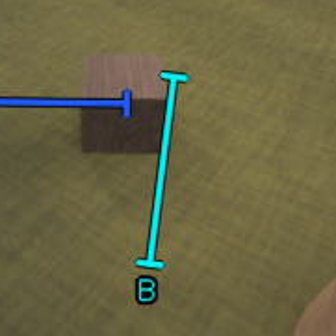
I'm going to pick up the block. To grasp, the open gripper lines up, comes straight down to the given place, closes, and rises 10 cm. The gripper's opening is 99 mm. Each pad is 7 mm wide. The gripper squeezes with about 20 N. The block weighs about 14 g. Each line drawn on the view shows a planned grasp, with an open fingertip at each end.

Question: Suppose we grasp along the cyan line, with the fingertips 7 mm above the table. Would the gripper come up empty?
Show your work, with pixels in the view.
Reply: Open fingertips: (149, 263) and (173, 76)
Way in: clear.
The fingers overlap it by 16 mm from their tips.
They only catch its edge, so the first finger pushes it aside.
Answer: Yes.
